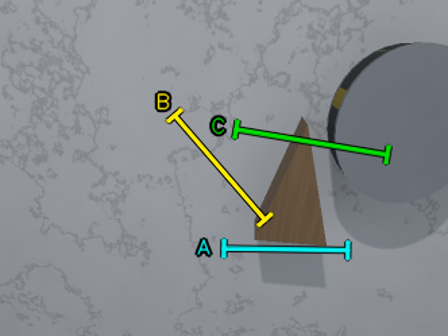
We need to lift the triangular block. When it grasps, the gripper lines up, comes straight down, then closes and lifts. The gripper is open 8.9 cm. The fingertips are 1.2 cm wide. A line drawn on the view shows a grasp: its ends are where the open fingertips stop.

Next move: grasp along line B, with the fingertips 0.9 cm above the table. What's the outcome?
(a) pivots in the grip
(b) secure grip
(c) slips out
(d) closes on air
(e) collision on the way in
e
